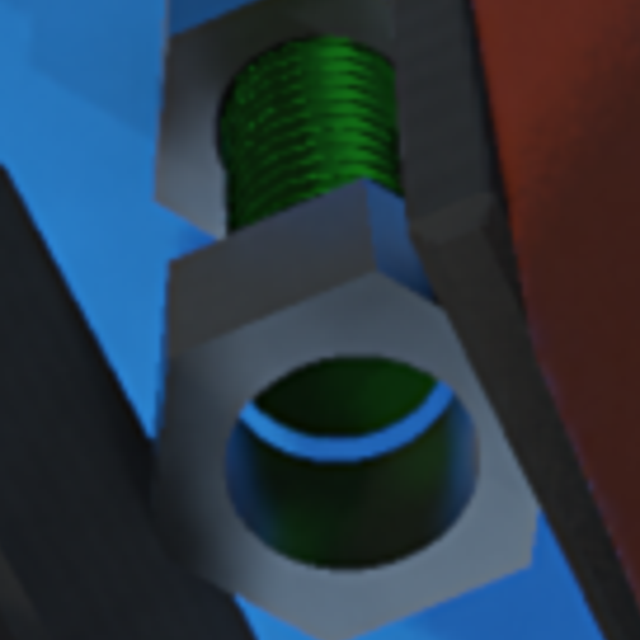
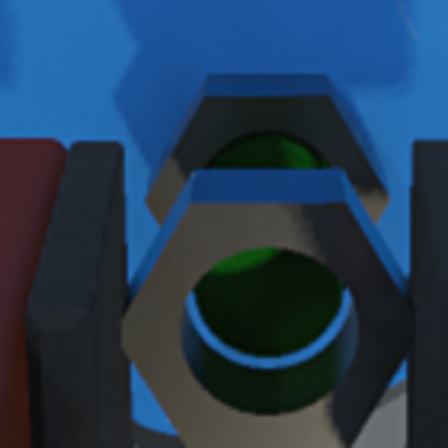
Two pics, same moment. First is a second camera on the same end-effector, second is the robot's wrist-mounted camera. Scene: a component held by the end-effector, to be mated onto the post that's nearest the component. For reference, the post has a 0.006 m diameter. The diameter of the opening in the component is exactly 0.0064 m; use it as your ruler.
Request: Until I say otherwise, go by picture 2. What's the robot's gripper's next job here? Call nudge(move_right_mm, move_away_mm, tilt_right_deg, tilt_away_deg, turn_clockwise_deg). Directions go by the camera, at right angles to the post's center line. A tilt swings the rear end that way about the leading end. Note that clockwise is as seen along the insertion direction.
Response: nudge(0.0, 0.1, 0, 0, 0)

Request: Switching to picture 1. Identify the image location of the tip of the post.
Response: [341, 352]

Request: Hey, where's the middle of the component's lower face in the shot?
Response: [342, 357]

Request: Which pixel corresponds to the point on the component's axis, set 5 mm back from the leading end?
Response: [352, 462]

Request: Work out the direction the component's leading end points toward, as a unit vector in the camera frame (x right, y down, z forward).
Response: [-0.10, -0.42, 0.90]

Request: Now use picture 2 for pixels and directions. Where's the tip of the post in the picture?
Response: [268, 289]

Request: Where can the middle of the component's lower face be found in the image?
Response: [268, 288]

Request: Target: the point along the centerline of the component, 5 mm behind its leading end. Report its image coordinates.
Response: [269, 331]

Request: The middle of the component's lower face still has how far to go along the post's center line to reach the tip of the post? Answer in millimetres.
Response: 0 mm

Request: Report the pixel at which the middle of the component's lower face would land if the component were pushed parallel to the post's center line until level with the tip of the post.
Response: [268, 287]

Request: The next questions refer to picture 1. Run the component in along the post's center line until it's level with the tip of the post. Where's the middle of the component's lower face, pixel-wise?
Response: [341, 354]
